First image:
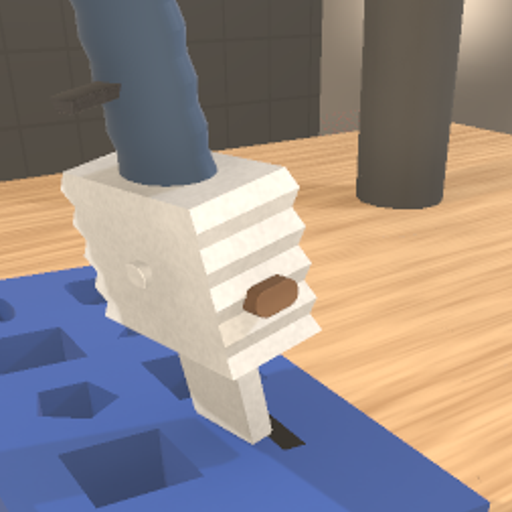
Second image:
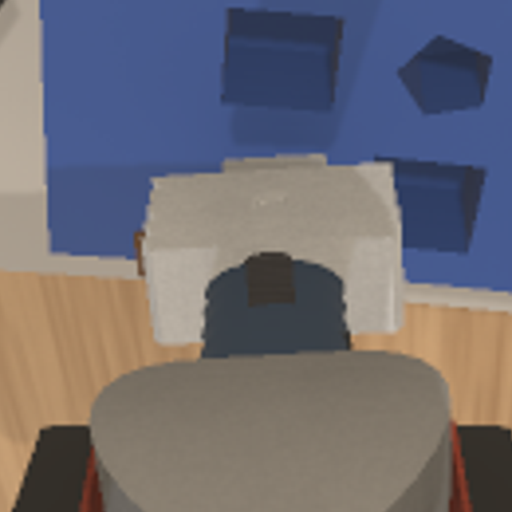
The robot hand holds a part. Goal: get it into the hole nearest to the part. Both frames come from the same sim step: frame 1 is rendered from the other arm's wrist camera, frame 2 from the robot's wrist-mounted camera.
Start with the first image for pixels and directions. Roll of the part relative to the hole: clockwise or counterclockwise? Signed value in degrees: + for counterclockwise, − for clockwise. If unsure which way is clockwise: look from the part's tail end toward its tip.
8
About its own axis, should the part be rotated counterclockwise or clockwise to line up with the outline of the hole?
Clockwise
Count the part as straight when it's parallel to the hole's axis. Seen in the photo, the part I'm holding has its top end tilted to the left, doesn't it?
Yes
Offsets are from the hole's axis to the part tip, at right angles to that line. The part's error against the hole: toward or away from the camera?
Toward
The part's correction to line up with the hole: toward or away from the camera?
Away
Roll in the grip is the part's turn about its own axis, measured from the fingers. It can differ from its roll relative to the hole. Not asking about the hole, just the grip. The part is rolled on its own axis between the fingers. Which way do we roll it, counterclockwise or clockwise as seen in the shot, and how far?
Clockwise, 4°
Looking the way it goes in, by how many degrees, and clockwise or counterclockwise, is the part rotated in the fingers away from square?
It's rotated 4° counterclockwise away from square.
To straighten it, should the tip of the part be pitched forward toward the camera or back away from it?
The tip should be pitched forward toward the camera.
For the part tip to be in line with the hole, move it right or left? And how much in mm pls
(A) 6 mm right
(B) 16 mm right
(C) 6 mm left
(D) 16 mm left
A
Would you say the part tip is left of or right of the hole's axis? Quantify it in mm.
6 mm left
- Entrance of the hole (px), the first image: (269, 425)
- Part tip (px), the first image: (233, 422)
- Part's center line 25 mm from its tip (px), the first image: (191, 263)
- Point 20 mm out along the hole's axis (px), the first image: (268, 299)
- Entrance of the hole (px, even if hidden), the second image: (268, 192)
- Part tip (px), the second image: (274, 167)
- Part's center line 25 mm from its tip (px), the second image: (274, 247)
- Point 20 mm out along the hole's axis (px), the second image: (262, 278)
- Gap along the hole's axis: 2 mm
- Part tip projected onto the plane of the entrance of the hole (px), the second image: (275, 159)
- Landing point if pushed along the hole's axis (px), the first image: (233, 434)
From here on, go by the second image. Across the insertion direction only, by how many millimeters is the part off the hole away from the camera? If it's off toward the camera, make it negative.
-6 mm
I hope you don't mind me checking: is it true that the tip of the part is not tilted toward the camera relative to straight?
Yes
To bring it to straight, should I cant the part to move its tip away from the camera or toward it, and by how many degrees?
Tip toward the camera, 11°
